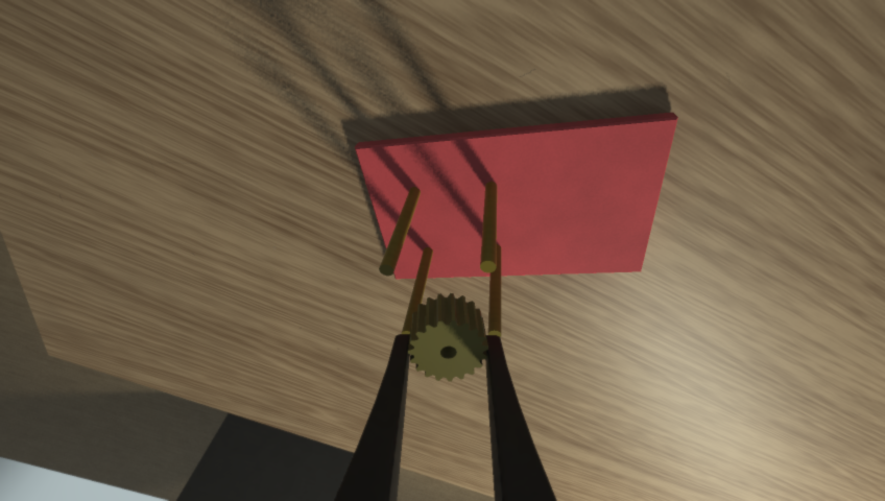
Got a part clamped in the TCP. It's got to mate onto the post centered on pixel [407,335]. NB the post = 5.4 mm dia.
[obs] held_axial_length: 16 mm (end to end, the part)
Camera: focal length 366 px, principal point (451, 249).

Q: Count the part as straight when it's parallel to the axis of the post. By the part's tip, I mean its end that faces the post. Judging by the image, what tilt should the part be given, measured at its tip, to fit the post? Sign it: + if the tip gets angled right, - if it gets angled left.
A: 6°

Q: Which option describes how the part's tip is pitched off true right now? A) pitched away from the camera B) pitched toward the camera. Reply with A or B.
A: A

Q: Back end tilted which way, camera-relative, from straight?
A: Toward the camera.

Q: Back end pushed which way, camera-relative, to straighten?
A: Away from the camera.

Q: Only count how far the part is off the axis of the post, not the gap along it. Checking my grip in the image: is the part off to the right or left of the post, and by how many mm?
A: Right, 14.3 mm

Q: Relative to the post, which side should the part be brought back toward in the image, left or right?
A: Left

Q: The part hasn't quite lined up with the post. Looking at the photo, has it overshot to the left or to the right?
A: It has overshot to the right.

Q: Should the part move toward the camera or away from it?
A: away

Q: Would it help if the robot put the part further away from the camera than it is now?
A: Yes
